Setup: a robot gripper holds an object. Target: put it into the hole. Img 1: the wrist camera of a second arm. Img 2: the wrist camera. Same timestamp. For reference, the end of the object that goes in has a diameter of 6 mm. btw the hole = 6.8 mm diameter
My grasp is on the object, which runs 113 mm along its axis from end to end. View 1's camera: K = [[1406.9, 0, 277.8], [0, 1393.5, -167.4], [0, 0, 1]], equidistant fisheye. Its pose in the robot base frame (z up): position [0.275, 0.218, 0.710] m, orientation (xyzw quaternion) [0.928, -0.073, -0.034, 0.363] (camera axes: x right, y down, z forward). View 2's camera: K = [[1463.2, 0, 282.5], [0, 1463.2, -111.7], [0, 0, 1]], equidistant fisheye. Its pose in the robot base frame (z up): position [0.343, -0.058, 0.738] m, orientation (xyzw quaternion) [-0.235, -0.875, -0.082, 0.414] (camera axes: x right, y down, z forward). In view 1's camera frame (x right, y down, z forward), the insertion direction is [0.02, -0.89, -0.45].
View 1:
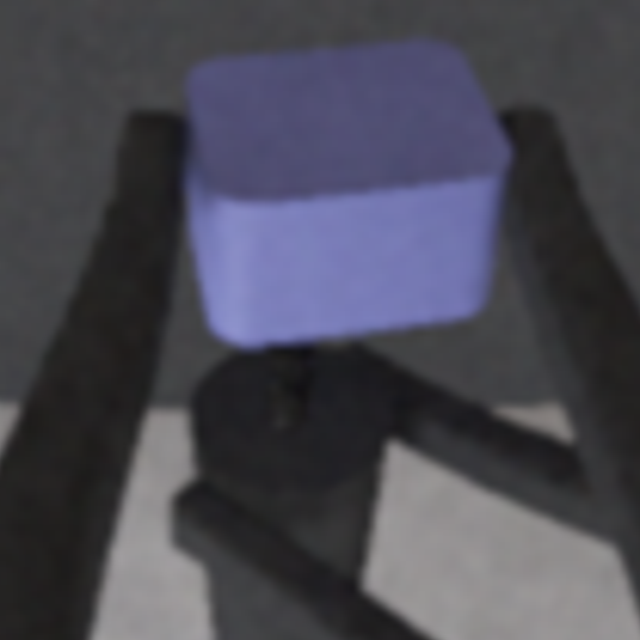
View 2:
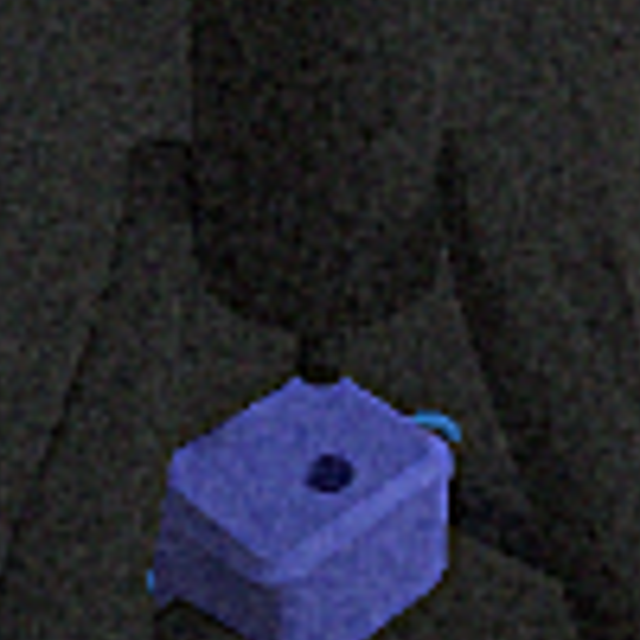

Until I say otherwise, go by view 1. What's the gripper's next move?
Move the object 5.4 mm to the right and 4.1 mm toward the viewer. Then push it straight in.
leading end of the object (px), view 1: [292, 328]
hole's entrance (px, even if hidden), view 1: [337, 294]
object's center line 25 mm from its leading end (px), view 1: [289, 442]
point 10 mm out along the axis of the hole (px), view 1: [334, 347]
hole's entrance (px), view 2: [327, 473]
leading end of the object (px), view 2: [322, 373]
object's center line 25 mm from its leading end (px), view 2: [317, 209]
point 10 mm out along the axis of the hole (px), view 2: [326, 416]
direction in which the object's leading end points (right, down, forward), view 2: [0.04, 0.93, 0.38]
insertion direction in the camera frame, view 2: [0.02, 0.93, 0.38]
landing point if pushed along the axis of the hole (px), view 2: [322, 437]
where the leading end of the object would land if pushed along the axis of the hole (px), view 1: [295, 269]
